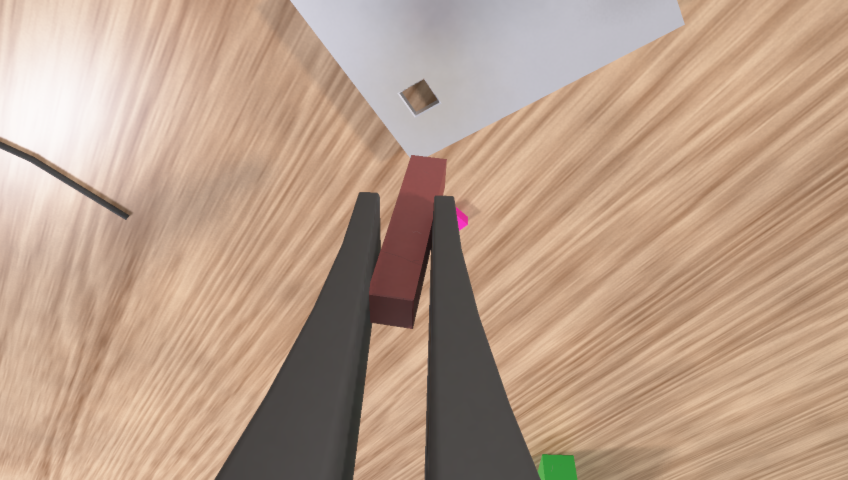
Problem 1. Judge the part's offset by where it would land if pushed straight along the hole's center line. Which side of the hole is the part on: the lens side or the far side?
the lens side

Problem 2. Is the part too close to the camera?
Yes.

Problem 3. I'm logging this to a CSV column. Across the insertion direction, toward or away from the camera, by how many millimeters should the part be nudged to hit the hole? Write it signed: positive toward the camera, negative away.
-2.9

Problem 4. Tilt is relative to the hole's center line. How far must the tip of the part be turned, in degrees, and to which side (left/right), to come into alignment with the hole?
6 degrees, left

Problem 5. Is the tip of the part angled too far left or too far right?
Too far right

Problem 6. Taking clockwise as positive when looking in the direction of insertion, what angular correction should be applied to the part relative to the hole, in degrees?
-35°

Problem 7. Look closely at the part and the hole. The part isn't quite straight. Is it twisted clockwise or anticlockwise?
clockwise

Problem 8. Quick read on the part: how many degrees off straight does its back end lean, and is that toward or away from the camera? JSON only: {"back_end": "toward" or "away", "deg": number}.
{"back_end": "away", "deg": 2}

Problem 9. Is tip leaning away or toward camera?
toward

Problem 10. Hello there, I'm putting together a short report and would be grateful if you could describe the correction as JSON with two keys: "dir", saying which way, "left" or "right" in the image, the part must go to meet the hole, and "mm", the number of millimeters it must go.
{"dir": "left", "mm": 4.1}

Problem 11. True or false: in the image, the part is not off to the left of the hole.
True
